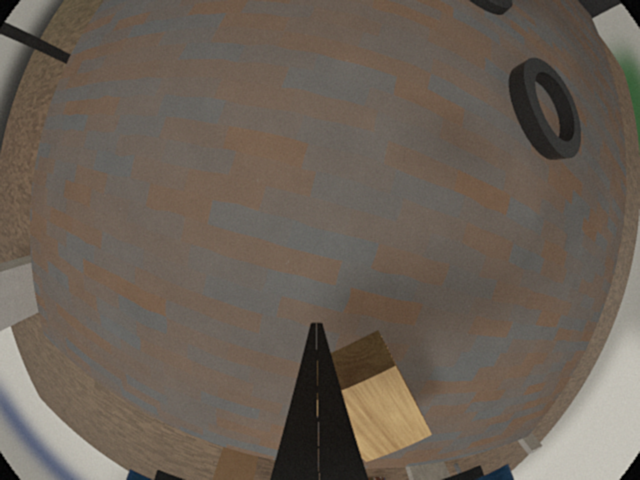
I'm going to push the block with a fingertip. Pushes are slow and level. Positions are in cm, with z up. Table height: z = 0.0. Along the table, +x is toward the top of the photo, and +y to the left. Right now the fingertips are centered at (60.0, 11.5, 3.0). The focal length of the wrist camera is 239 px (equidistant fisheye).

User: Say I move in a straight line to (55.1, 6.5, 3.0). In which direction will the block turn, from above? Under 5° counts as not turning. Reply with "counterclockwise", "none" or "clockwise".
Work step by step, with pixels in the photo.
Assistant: The push goes from (316, 325) to (384, 379).
In the photo, it goes mostly right.
The center of mass is at (373, 404). Projected to the push's height, it's at (374, 409).
The push's line passes above the center of mass.
Pushing right, above the center of mass, turns it clockwise.
Answer: clockwise

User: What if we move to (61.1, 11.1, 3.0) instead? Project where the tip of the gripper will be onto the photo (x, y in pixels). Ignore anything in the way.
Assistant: (322, 310)

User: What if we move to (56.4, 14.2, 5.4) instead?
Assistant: (273, 393)
